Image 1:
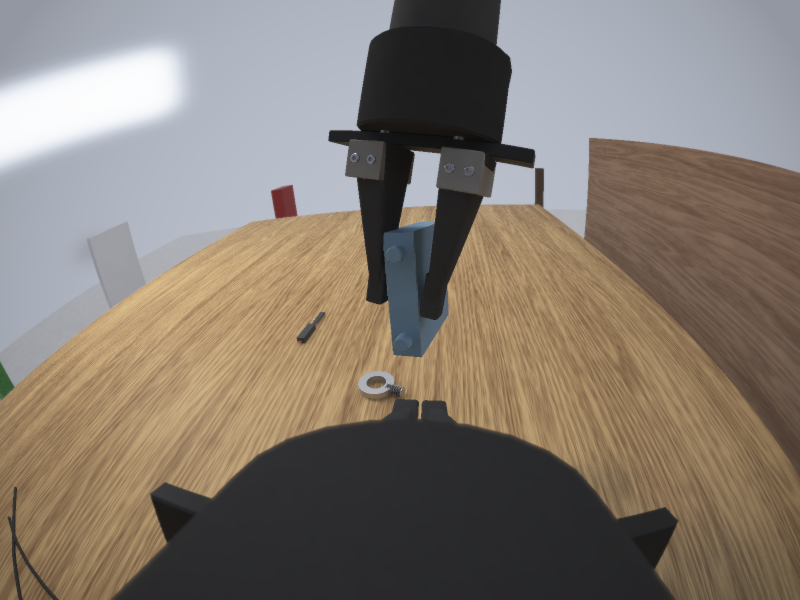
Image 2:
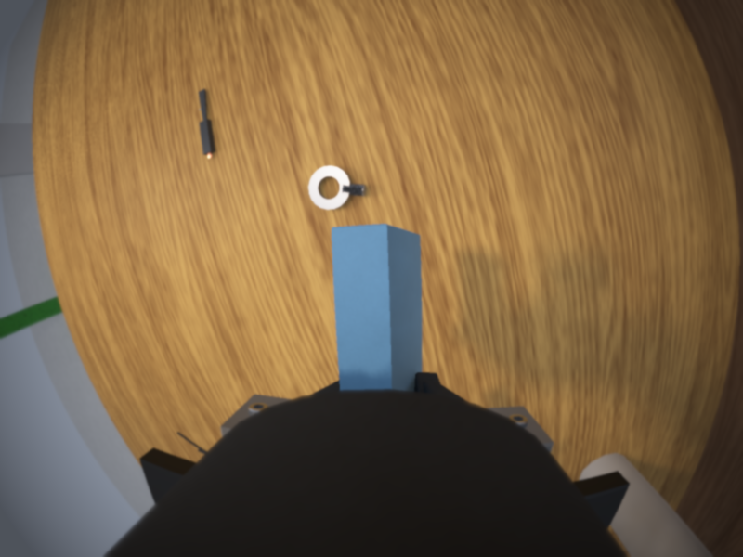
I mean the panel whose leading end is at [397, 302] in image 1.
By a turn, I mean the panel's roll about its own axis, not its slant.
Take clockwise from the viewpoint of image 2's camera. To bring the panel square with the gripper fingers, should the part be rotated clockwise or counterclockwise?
Counterclockwise

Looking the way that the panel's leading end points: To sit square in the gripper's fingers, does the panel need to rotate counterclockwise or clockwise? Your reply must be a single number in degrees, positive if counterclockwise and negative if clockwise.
+12.2
